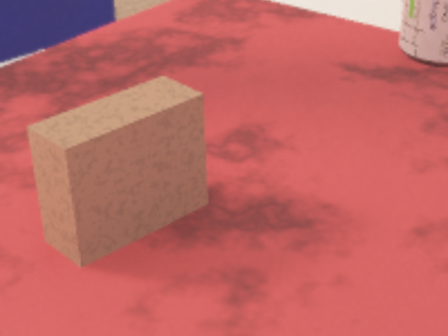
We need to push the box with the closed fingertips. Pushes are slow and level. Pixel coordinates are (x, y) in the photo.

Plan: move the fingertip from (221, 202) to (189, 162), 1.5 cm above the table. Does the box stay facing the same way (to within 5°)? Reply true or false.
false
